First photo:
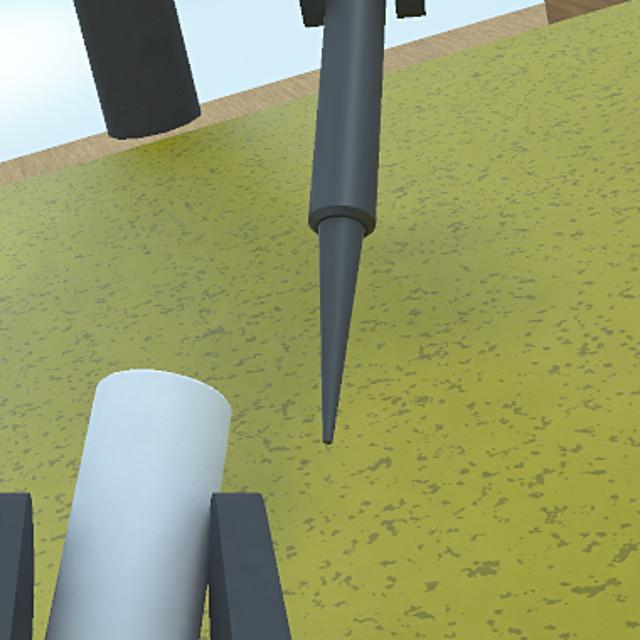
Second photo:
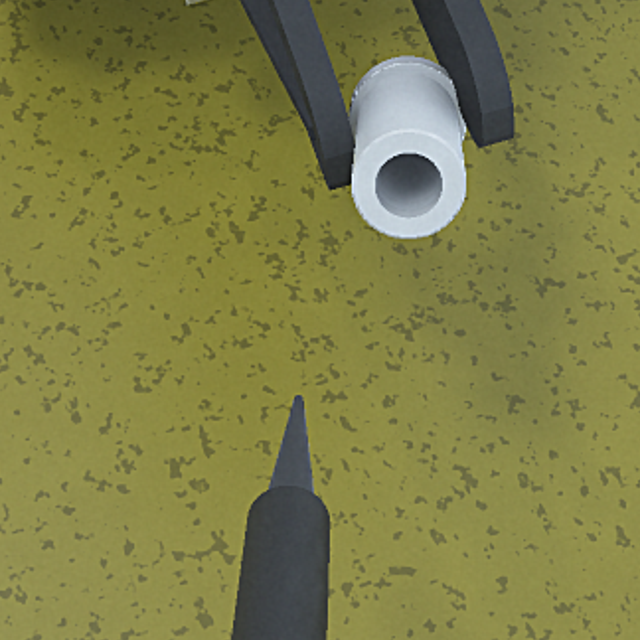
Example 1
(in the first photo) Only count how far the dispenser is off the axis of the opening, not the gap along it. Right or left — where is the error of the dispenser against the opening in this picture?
Right

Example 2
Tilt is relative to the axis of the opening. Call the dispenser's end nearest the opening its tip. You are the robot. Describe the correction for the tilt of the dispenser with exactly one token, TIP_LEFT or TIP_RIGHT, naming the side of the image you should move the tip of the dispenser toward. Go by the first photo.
TIP_LEFT

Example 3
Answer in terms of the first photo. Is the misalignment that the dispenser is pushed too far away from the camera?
Yes

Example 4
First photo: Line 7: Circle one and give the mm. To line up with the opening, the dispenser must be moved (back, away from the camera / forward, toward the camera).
Forward, toward the camera, 24.7 mm

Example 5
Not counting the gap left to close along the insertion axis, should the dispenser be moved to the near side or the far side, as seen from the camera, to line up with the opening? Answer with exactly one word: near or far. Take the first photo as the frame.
near
